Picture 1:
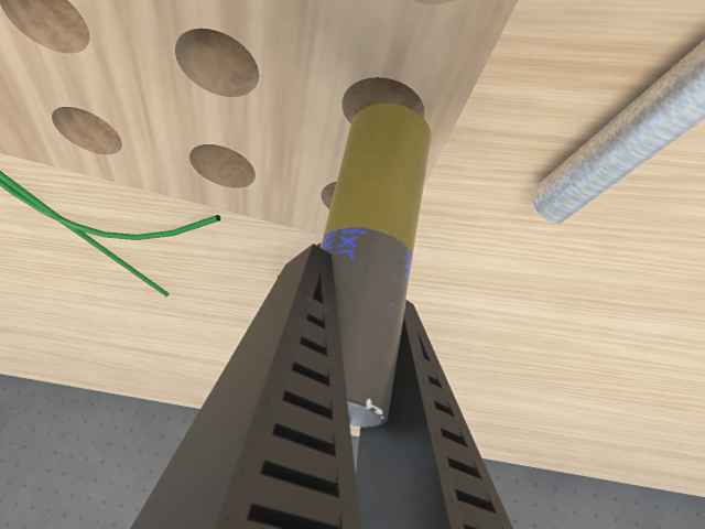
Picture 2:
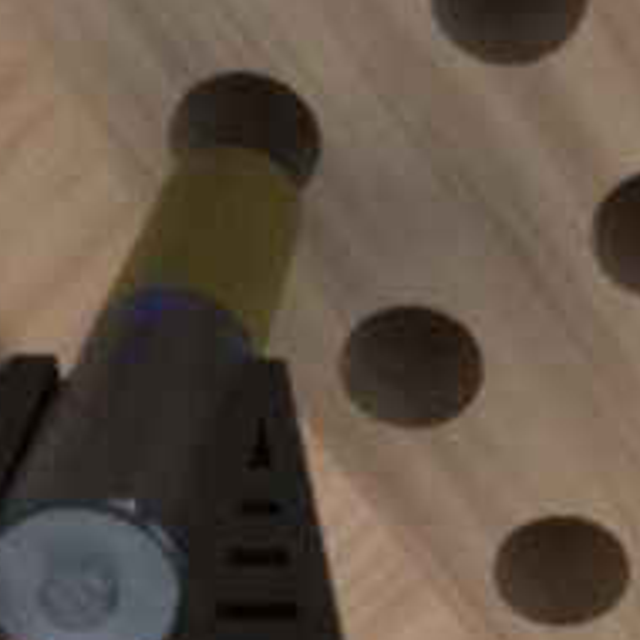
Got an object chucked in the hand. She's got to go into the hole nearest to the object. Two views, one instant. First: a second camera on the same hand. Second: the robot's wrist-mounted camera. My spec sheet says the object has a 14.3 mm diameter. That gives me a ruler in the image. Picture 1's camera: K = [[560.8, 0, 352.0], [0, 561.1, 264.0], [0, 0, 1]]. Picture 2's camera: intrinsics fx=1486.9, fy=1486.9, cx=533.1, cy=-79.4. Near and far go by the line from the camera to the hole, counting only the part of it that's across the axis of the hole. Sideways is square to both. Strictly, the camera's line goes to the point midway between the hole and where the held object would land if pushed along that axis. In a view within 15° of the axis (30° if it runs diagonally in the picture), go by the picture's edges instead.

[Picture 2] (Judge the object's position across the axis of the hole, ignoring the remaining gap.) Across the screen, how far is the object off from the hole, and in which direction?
1.3 mm to the right
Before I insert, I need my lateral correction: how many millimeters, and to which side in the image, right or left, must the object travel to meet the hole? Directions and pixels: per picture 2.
1.3 mm, left
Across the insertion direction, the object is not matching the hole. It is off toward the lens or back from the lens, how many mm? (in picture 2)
Back from the lens, 3.4 mm.
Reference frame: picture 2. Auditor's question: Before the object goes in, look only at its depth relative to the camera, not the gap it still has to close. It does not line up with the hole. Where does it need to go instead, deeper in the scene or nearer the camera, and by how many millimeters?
Nearer the camera, 3.4 mm
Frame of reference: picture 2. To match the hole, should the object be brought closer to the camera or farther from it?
Closer
